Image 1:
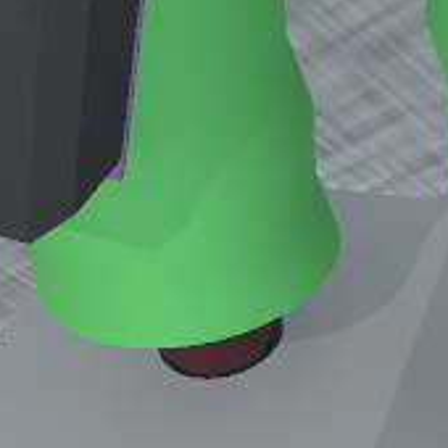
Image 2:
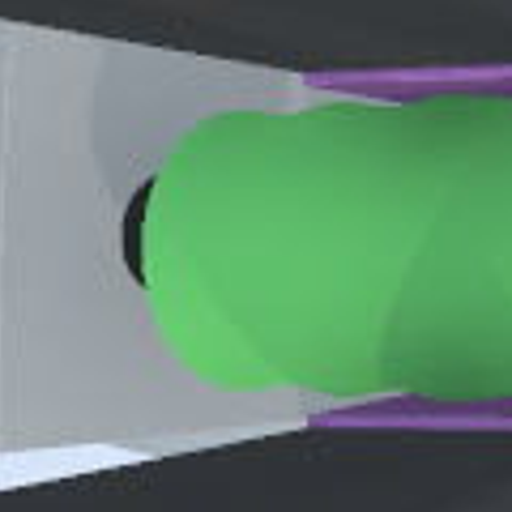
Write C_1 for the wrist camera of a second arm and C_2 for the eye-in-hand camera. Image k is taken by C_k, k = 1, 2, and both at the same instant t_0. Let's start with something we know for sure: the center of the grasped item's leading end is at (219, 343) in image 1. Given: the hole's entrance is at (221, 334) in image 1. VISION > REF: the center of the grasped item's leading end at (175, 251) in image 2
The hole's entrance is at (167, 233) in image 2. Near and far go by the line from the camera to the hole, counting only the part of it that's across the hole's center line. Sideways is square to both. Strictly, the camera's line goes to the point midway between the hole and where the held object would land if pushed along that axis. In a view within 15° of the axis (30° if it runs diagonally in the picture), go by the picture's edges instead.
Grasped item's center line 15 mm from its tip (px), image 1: (165, 164)
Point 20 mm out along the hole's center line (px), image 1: (137, 103)
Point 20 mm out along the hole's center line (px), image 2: (364, 255)
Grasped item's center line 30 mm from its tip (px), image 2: (489, 247)
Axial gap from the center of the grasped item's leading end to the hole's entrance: 0 mm
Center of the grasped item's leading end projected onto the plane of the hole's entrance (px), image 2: (171, 251)
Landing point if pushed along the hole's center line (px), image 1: (221, 347)

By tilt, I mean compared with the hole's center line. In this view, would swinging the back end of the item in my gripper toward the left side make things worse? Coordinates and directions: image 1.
No

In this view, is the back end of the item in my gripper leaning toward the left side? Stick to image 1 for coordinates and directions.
No

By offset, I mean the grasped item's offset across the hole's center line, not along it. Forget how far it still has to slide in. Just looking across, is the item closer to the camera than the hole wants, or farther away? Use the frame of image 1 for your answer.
closer

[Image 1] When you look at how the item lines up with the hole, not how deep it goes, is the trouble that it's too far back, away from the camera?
No

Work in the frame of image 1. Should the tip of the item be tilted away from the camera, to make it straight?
Yes

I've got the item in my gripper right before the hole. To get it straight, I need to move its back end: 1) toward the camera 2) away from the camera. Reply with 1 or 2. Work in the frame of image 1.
1
